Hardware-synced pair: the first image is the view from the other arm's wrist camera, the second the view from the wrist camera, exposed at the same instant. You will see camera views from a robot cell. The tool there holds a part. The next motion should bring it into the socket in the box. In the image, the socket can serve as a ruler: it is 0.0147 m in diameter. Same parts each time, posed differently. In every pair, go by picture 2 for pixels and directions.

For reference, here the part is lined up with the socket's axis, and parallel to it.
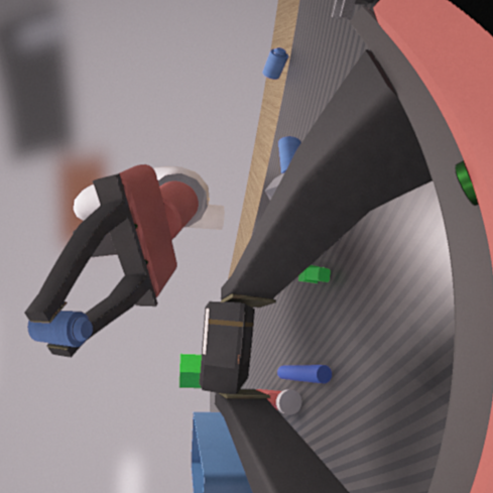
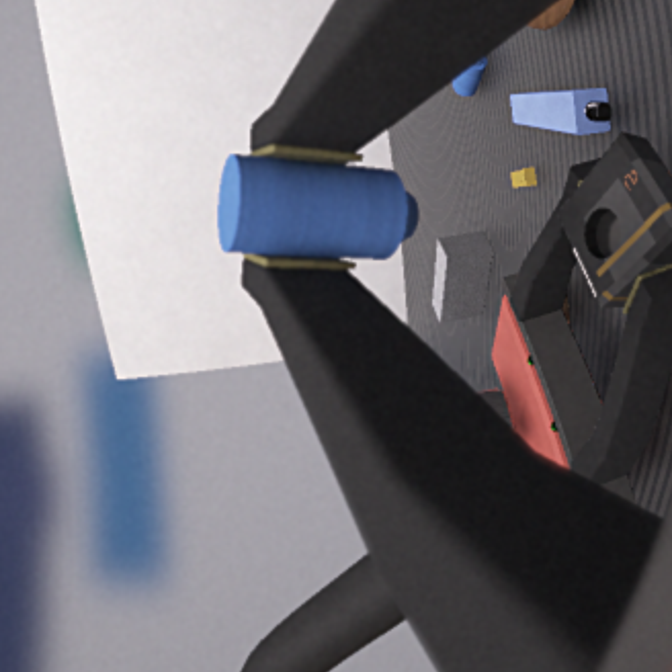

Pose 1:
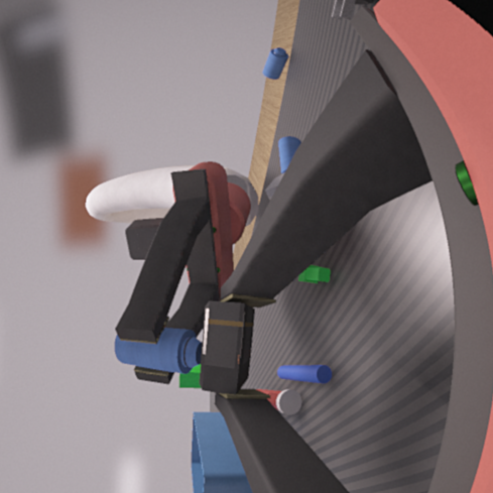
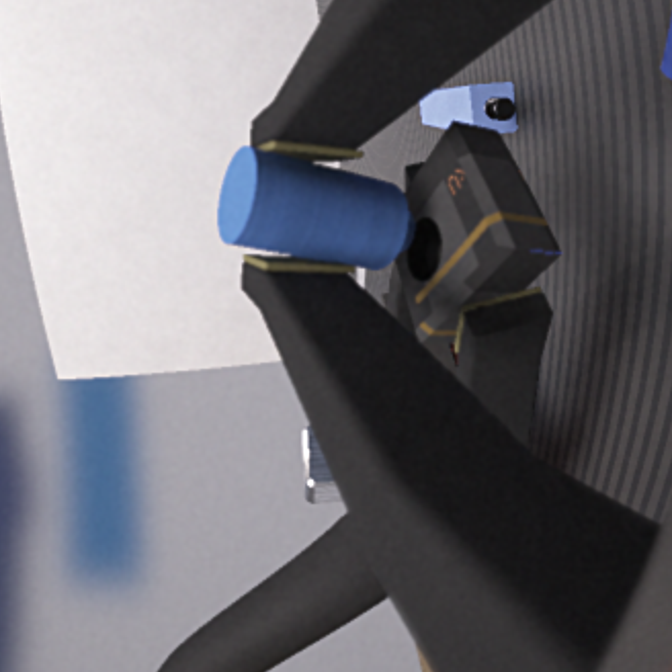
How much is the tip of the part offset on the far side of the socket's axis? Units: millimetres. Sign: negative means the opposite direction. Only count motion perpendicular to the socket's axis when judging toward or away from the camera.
4.7
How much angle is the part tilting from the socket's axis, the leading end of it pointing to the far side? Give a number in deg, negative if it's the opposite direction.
5
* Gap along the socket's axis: 3.6 mm

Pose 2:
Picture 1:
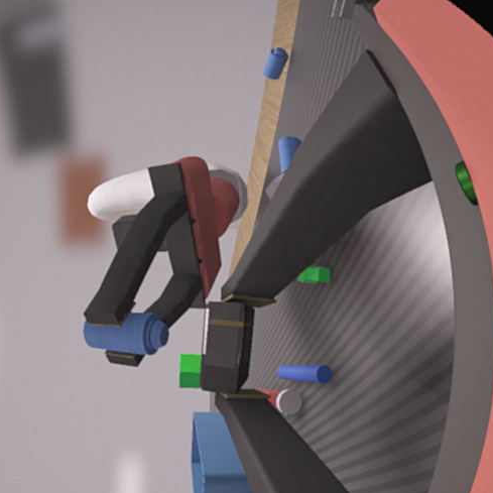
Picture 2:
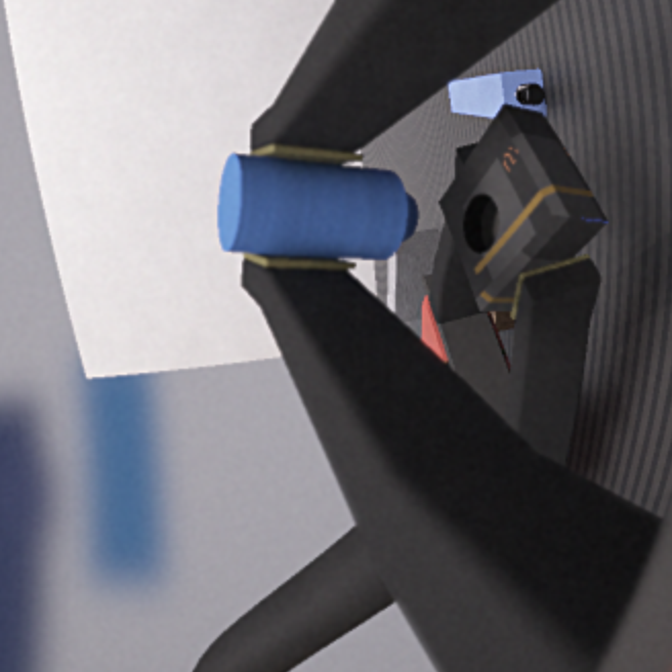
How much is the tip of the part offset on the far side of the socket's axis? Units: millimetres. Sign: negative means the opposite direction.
-0.5
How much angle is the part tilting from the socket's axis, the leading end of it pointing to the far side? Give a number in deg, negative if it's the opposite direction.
0
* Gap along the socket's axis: 22.1 mm

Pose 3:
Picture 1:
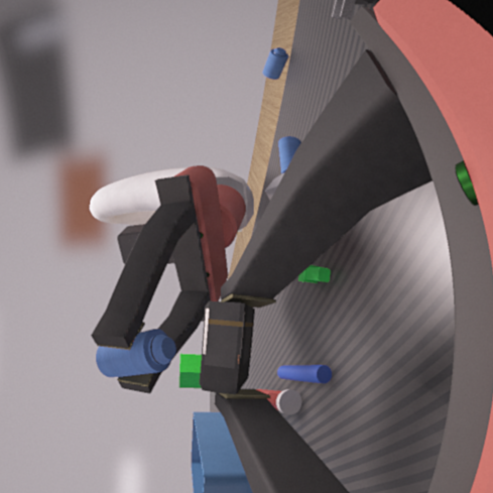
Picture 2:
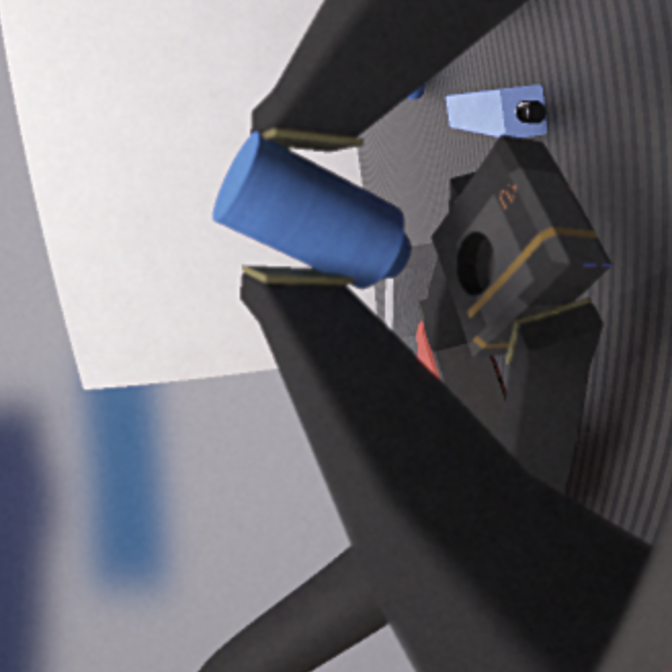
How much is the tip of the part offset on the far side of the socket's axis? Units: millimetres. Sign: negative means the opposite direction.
6.9
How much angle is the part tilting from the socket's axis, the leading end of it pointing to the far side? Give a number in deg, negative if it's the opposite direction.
2
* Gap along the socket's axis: 17.2 mm

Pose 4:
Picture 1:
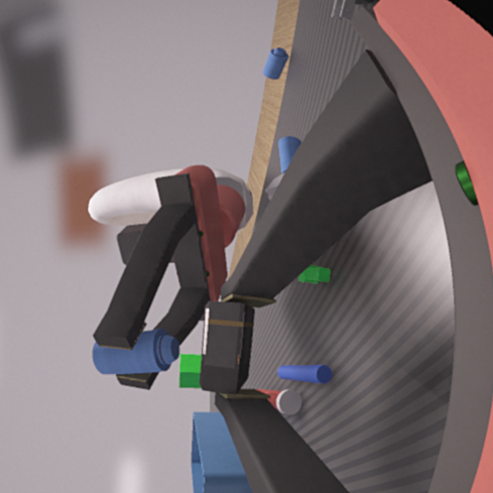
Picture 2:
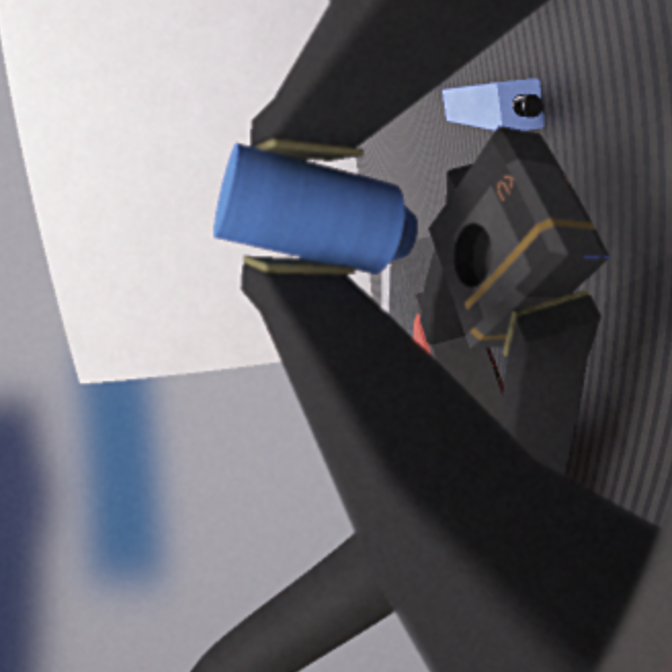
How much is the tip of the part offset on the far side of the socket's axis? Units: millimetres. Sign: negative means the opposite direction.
3.8
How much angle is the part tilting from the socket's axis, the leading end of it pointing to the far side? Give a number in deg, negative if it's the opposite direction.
-6
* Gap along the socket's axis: 15.8 mm
